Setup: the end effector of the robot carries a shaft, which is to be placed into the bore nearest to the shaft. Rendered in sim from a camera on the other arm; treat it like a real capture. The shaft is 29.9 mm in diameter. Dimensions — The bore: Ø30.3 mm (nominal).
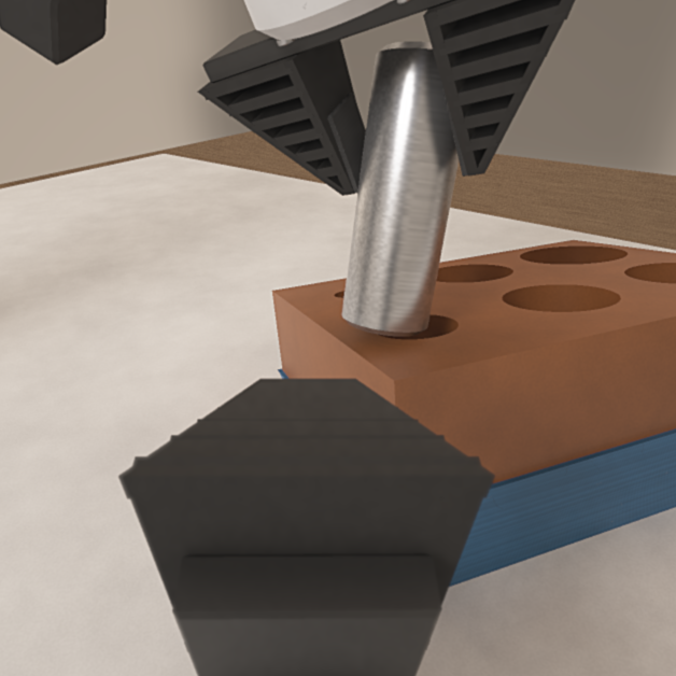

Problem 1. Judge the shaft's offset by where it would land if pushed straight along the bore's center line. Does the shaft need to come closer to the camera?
No.
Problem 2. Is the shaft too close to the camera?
Yes.
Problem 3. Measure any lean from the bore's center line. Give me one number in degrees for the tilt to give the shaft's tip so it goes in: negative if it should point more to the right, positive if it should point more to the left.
-12°
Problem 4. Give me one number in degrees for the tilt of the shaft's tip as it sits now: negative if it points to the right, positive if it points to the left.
+12°
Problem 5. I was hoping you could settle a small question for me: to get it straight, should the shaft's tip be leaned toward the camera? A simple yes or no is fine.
No
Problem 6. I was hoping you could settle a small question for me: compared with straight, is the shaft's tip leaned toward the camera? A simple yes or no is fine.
Yes
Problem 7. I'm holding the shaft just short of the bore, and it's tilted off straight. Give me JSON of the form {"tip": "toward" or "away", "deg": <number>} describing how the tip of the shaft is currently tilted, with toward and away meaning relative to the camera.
{"tip": "toward", "deg": 3}
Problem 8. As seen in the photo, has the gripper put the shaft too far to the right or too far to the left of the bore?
It has put it too far to the left.
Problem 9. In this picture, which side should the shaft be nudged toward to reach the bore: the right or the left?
It should be nudged toward the right.
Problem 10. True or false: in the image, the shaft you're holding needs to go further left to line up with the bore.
False
